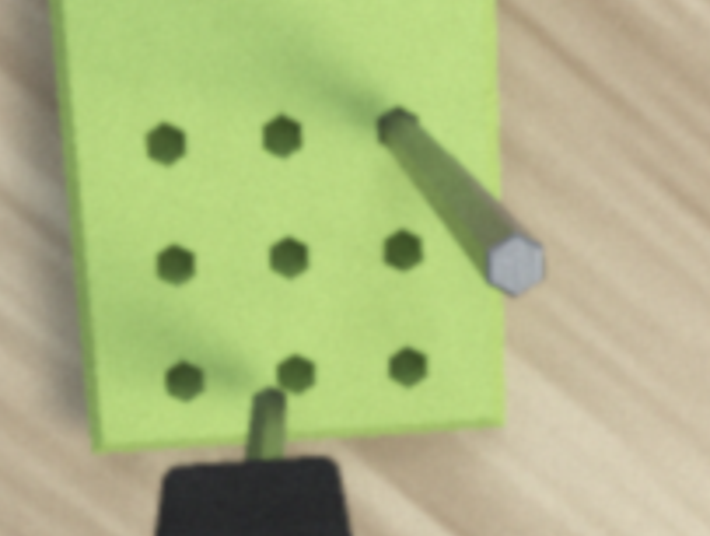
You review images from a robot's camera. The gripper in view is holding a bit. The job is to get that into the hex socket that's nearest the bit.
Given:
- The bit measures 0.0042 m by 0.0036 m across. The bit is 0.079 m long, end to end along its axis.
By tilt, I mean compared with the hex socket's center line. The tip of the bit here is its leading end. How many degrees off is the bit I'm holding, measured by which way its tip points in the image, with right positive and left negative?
2°
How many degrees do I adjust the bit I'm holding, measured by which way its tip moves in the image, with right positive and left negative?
-2°
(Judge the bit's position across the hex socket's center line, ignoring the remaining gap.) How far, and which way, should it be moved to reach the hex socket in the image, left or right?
3.1 mm right
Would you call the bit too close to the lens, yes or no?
No
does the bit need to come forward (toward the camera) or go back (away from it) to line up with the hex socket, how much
forward, 1.6 mm
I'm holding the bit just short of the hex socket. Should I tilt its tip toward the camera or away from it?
Toward the camera.
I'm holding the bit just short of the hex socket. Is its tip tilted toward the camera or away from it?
Away from the camera.
